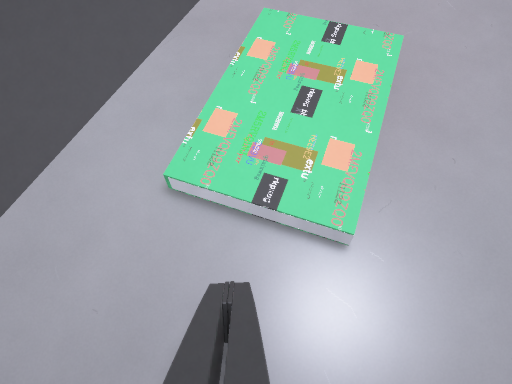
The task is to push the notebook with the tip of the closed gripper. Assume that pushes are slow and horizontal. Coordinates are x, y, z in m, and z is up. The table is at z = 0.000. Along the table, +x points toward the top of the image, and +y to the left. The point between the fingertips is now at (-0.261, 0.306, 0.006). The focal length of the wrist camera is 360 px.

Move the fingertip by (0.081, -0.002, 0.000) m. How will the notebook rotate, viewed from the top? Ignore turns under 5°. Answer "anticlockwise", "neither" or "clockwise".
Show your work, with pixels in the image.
The push goes from (230, 299) to (240, 128).
In the image, it goes mostly up.
The center of mass is at (298, 104).
The push's line passes left of the center of mass.
Pushing up, left of the center of mass, turns it clockwise.
Answer: clockwise
